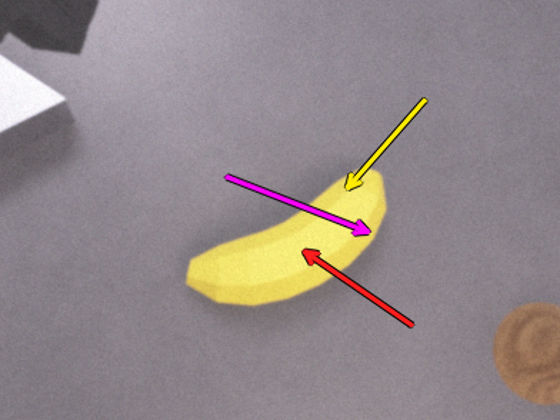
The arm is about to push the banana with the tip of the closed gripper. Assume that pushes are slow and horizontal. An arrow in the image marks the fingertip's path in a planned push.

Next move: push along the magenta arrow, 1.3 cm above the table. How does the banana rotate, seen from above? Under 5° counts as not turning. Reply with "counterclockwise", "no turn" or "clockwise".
clockwise
